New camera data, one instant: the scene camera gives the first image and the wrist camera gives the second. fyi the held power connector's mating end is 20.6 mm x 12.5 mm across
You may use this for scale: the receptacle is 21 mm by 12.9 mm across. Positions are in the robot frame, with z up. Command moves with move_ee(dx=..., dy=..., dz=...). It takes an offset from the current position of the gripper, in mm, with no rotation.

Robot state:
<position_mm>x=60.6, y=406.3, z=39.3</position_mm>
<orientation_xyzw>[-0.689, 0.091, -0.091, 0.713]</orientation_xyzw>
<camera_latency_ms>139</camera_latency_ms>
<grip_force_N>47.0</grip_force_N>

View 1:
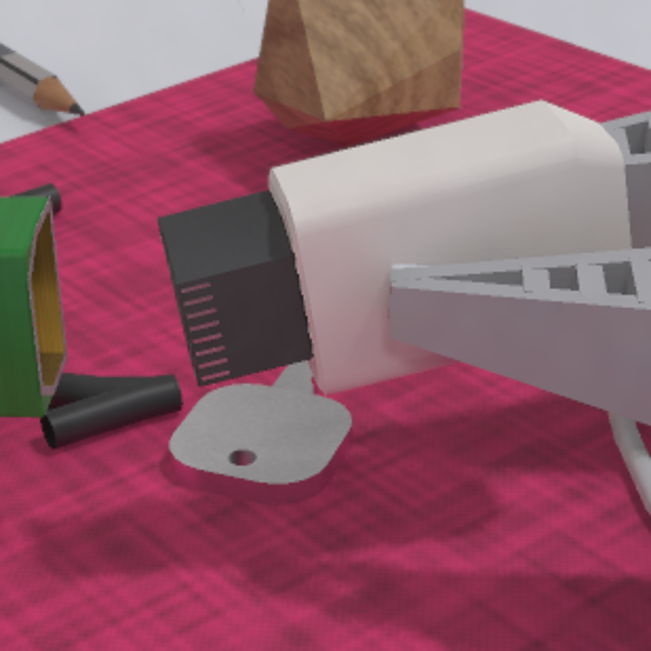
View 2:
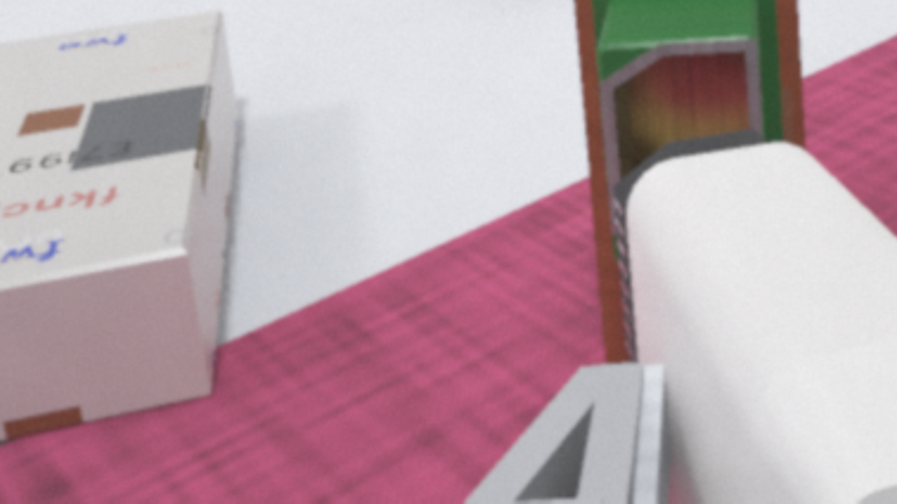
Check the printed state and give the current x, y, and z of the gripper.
x=60.6, y=406.3, z=39.3
